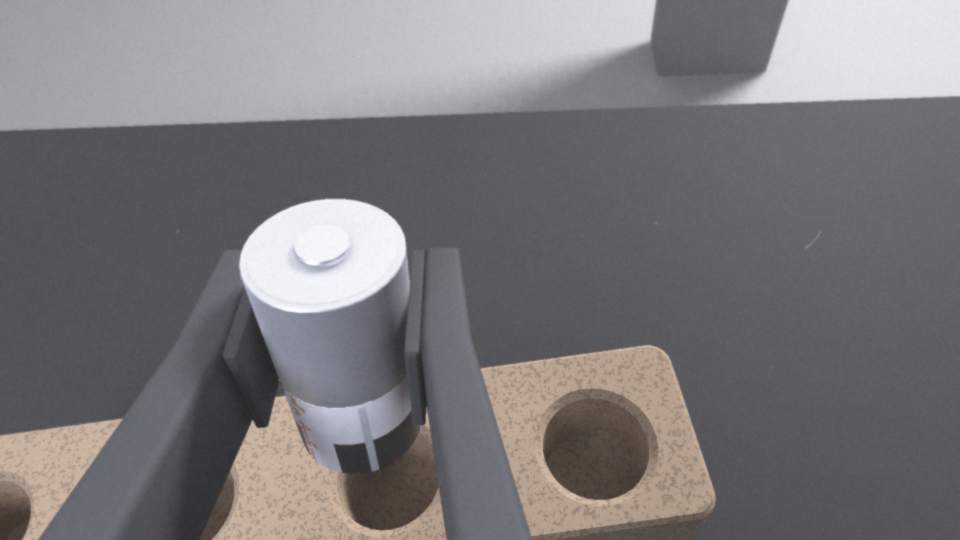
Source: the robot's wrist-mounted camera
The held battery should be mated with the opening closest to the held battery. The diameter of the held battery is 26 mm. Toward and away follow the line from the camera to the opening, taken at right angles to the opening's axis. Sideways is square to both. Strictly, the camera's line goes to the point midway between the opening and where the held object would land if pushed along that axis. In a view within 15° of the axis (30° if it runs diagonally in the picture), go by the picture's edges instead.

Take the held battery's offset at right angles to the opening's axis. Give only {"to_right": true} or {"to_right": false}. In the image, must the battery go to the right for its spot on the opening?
{"to_right": false}
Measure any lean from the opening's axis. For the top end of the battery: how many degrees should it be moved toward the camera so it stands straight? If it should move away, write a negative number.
+3°
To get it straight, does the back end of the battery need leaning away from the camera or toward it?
Toward the camera
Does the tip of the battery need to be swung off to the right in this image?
Yes.
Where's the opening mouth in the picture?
(387, 472)
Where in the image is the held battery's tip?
(362, 418)
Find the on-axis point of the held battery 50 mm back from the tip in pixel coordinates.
(323, 248)
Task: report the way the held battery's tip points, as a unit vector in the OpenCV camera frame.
[-0.01, 0.71, 0.71]
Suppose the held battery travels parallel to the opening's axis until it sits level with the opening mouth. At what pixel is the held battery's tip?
(391, 470)
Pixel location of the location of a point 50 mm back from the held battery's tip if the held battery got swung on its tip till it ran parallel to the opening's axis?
(284, 281)
